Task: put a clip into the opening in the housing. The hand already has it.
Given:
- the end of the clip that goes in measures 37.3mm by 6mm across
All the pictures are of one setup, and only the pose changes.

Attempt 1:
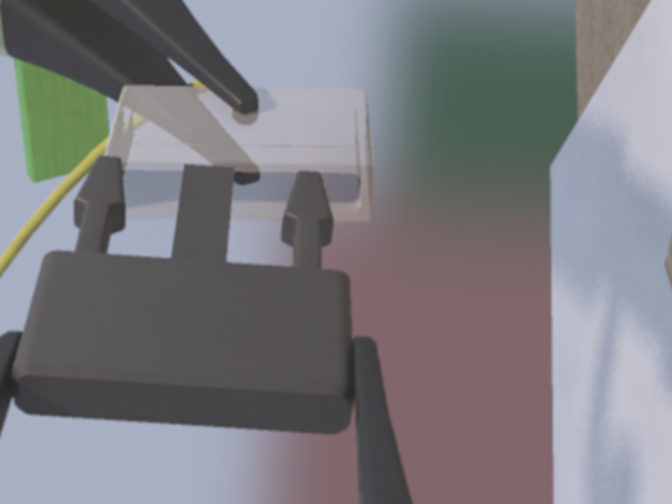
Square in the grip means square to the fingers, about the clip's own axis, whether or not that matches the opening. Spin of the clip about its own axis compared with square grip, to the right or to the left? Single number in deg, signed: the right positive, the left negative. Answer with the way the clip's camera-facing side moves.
4
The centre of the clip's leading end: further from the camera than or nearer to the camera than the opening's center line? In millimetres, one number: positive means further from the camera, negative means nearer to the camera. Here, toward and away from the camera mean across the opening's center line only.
-6.5
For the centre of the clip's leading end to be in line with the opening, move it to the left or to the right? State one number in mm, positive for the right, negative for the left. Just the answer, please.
4.7

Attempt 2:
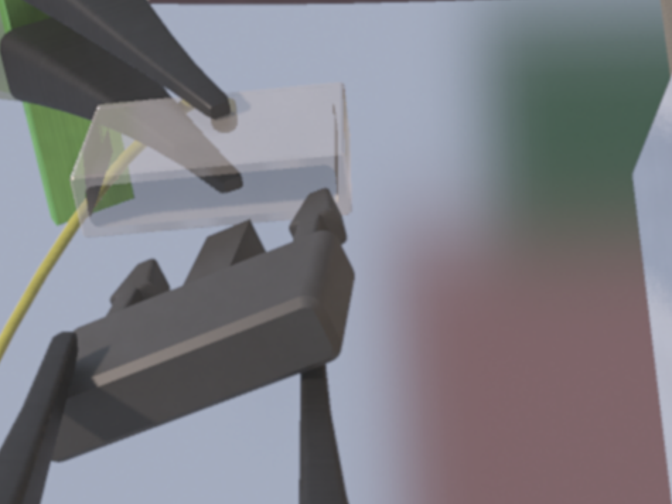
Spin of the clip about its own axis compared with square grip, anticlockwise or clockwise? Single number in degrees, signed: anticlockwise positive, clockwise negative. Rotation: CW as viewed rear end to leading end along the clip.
26
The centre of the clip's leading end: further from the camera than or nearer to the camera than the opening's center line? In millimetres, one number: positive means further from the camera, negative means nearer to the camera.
5.6
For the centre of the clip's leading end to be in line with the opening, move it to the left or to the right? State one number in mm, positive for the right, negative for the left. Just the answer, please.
-5.1

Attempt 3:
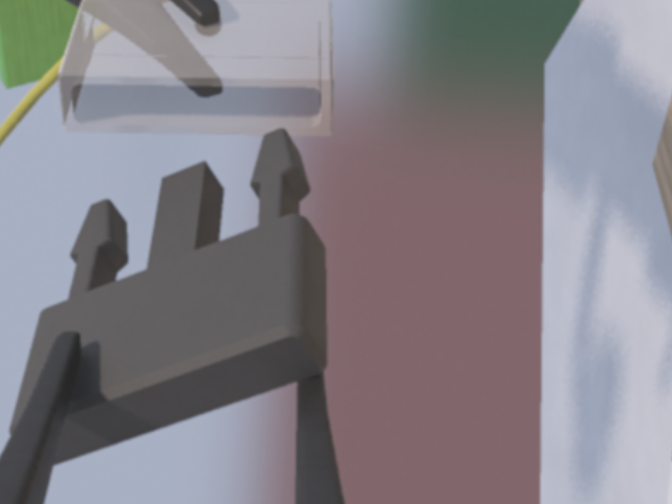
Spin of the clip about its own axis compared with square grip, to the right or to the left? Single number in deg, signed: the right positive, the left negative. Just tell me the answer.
-27
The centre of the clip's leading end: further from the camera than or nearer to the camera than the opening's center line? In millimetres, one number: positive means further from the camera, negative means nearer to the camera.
5.5
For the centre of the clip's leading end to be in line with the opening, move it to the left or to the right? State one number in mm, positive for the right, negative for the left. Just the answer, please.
-1.1

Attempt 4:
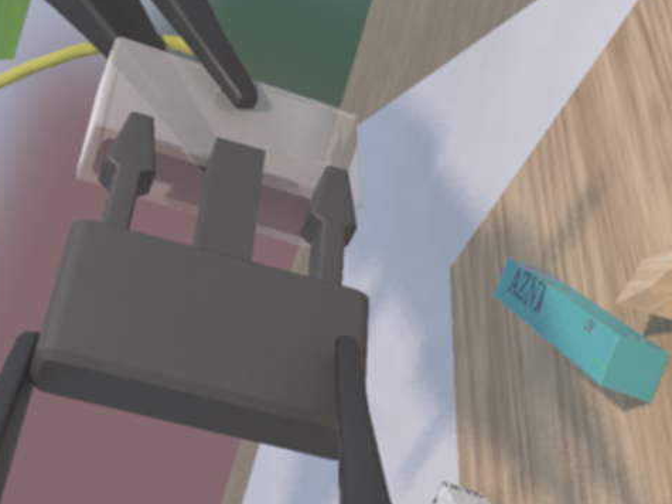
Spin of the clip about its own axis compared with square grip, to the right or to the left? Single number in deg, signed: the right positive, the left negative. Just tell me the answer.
17
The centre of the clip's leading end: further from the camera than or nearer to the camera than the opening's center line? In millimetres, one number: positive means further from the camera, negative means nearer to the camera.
-8.0
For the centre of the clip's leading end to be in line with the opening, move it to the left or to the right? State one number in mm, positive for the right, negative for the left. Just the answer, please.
-1.9

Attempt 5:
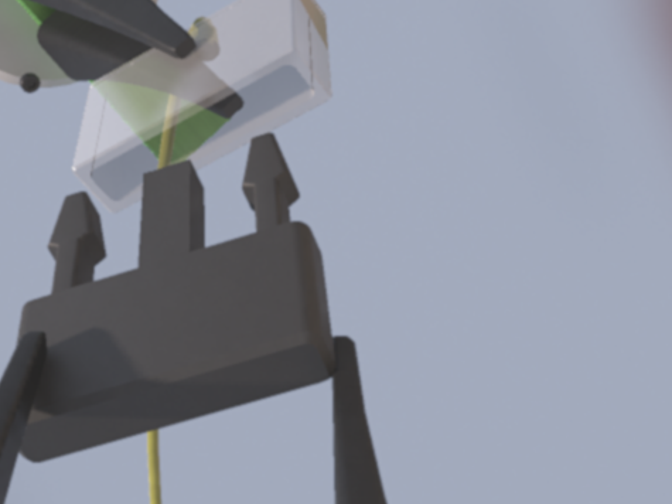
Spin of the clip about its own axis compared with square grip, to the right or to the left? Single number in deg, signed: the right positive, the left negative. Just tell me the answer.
-19
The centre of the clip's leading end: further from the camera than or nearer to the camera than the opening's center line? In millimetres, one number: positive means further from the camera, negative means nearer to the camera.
1.1
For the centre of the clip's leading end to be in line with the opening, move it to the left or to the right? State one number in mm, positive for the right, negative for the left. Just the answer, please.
3.3

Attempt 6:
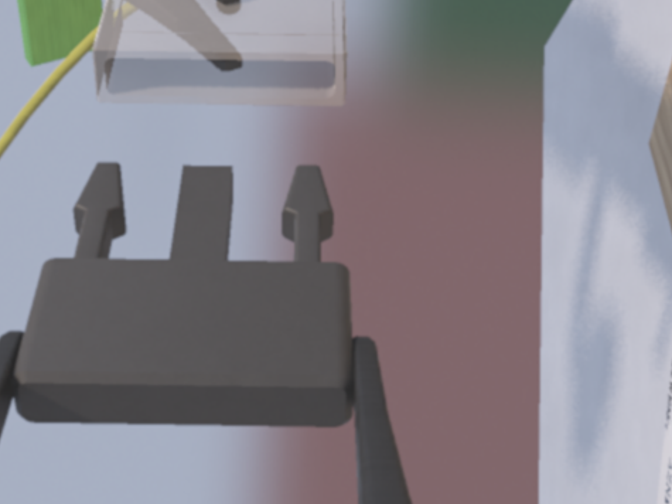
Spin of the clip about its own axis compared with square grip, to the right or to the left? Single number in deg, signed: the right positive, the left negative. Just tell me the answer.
0
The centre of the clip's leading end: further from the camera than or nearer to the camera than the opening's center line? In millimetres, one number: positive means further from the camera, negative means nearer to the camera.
0.0
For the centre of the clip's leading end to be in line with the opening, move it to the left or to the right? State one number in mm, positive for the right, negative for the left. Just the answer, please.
0.0

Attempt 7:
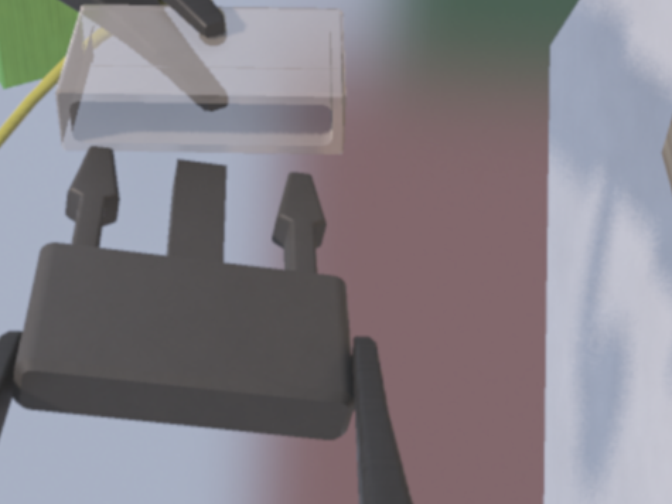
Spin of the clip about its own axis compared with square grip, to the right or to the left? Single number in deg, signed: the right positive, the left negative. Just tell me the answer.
10
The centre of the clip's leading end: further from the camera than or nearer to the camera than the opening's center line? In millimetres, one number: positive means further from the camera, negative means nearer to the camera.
7.5

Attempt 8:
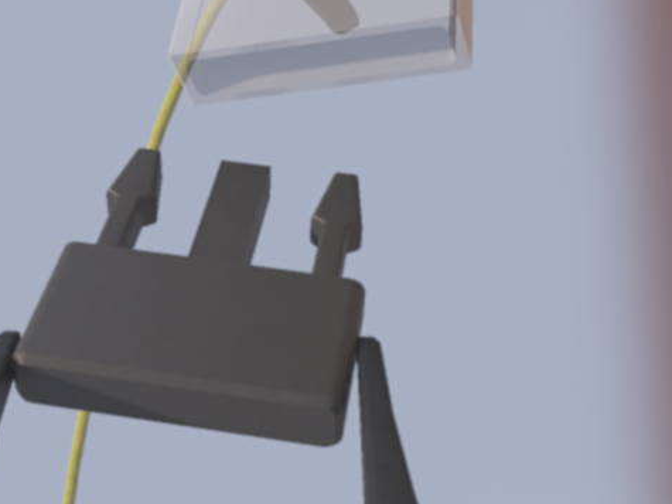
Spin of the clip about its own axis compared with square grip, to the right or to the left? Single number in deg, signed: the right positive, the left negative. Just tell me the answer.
1
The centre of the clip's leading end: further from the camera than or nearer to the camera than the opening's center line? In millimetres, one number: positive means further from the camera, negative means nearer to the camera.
19.0
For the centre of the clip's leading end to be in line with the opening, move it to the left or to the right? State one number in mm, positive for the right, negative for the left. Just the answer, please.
7.4
